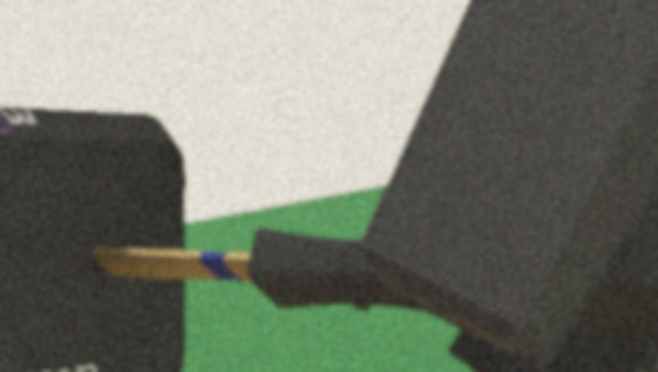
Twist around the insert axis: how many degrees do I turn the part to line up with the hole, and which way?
25°, counterclockwise

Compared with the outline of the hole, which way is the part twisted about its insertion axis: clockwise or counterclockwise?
It's twisted clockwise.

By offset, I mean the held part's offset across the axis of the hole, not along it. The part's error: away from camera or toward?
Toward the camera.
